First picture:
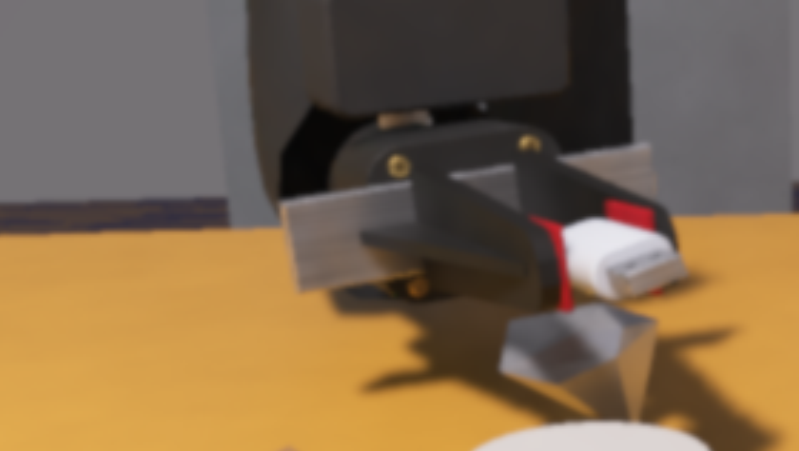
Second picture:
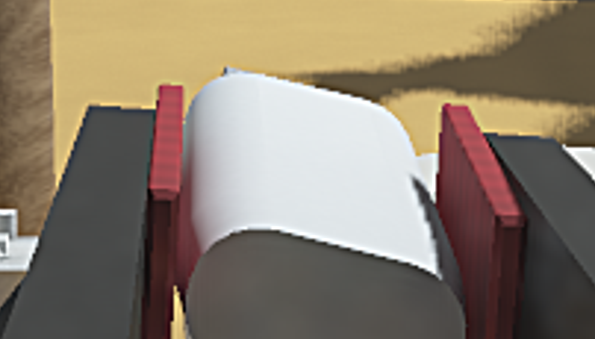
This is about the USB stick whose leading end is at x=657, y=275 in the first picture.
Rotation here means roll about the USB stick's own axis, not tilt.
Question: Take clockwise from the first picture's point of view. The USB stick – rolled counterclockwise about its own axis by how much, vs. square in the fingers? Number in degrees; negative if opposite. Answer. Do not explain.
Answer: 10
